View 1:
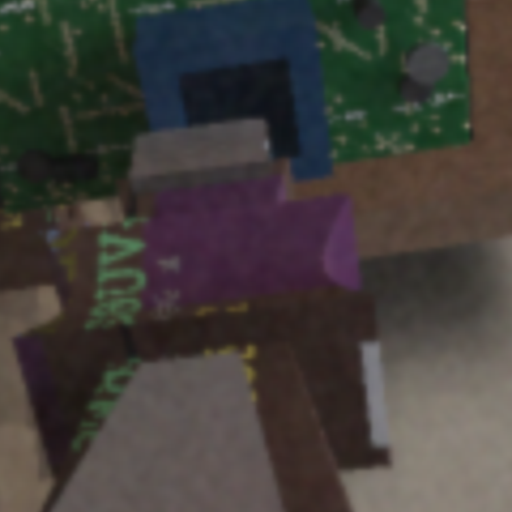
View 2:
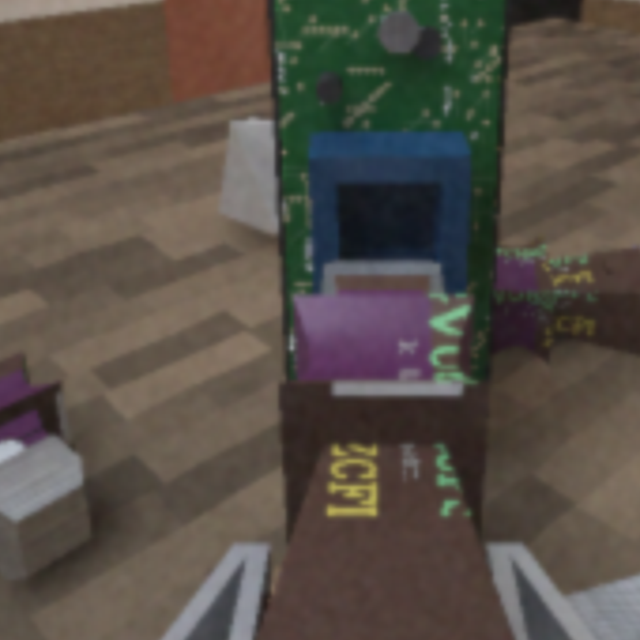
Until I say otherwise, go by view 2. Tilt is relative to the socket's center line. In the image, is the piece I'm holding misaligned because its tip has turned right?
Yes
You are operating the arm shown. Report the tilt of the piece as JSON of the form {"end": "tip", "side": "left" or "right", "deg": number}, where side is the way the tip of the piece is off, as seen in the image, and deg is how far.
{"end": "tip", "side": "right", "deg": 2}
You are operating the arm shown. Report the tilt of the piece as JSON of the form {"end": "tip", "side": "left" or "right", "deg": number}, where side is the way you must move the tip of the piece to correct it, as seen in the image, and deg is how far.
{"end": "tip", "side": "left", "deg": 2}
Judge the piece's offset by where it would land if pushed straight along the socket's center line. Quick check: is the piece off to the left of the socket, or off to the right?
It's off to the left.
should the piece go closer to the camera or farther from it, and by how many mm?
closer to the camera, 5 mm
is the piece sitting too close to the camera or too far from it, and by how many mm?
too far from the camera, 5 mm
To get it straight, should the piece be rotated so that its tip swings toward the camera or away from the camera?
Away from the camera
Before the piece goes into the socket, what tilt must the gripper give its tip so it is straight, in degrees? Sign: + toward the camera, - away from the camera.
-2°
